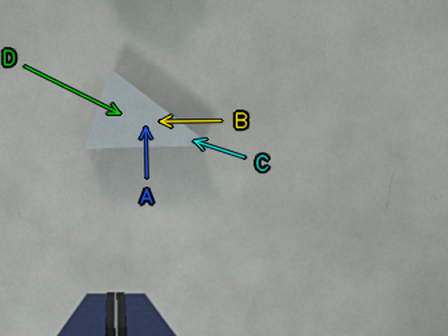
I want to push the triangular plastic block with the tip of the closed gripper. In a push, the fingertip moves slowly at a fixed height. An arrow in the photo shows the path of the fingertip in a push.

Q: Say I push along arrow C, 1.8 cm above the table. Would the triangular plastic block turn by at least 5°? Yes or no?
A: No
